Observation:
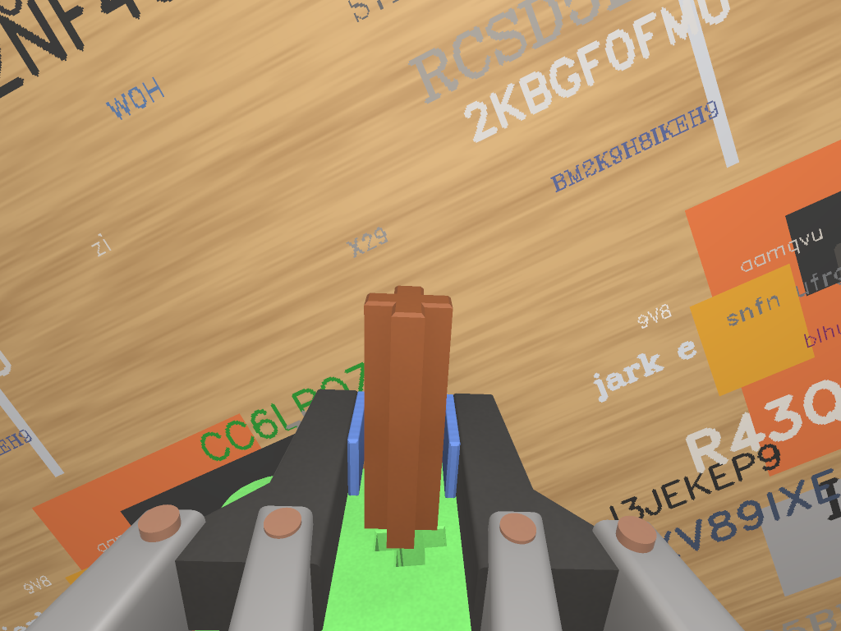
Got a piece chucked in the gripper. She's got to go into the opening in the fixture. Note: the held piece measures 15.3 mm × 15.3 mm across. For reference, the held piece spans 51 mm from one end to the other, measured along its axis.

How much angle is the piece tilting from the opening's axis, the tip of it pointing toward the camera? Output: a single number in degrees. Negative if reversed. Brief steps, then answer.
If it were straight, the piece would be seen about 52° from end-on
It's seen about 45° from end-on
Its back end leans 52 - 45 = 7° toward the camera, so its tip points away from the camera
Answer: -7
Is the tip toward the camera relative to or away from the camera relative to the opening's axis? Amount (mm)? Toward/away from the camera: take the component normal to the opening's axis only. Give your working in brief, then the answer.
Tip at (401, 521), opening at (409, 538)
Gap along the axis ≈ 7.5 mm
Pushed straight in, it lands at (404, 550)
Its miss has a component of 11.6 px toward the camera
Scale that way ≈ 3.21 px/mm
Offset = 11.6 / 3.21 = 3.6 mm
Answer: toward, 3.6 mm
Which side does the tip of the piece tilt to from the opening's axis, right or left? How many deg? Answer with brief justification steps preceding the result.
Tip at (401, 521)
50 mm back along its center line: (408, 303)
If it were straight, that would be at (378, 295)
The difference has a component of 29.0 px right
At about 5.47 px/mm, that's 29.0 / 5.47 = 5.3 mm
Its back end leans asin(5.3 / 50) = 6° that way, so its tip points left
Answer: left, 6°
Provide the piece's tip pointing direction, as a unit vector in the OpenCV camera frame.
[-0.04, 0.93, 0.36]
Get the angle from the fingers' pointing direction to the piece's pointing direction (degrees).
90°
